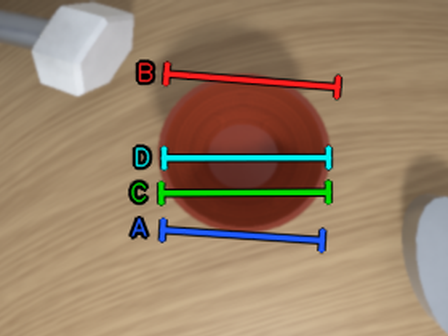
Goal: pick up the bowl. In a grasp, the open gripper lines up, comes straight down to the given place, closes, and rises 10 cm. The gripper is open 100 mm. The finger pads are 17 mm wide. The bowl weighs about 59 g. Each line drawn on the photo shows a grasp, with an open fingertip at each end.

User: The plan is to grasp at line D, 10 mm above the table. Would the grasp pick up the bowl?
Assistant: Yes.
